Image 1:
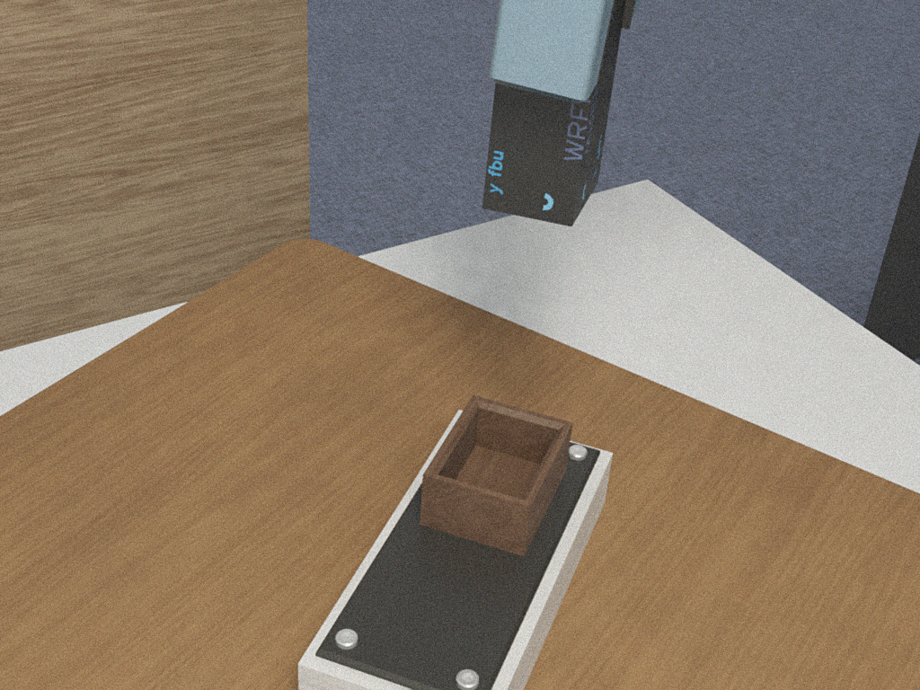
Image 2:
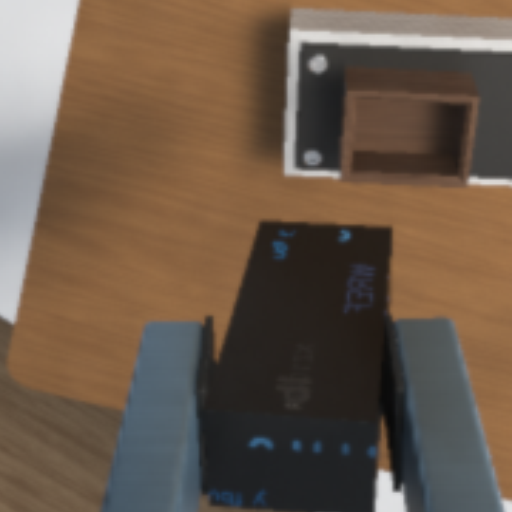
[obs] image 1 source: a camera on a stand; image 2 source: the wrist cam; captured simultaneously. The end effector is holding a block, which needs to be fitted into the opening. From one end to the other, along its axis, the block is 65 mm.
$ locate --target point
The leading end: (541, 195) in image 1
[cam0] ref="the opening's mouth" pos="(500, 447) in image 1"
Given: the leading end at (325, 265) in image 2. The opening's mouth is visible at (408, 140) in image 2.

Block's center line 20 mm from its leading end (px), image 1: (551, 119)
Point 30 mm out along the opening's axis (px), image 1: (509, 355)
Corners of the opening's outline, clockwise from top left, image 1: (479, 403), (559, 425), (522, 496), (437, 470)
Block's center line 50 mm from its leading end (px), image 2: (300, 408)
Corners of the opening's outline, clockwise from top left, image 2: (356, 100), (467, 105), (458, 178), (351, 173)
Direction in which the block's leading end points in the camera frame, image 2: [0.13, -0.44, 0.89]
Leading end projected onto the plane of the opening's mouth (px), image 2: (324, 143)
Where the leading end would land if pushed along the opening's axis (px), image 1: (520, 396)
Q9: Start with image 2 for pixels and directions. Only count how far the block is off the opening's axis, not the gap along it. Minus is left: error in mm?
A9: -24 mm
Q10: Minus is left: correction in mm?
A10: 24 mm
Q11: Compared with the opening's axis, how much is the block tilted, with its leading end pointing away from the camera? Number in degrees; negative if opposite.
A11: 1
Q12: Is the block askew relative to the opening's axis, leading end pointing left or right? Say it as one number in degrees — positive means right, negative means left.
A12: 6
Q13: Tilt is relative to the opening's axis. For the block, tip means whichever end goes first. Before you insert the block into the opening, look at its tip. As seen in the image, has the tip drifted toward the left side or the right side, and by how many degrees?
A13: The right side, 6 degrees
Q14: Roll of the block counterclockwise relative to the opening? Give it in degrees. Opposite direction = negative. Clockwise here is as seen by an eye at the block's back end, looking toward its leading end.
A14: 3
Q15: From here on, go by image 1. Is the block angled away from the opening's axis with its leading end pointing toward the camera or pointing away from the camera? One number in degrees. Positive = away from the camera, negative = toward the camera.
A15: -6
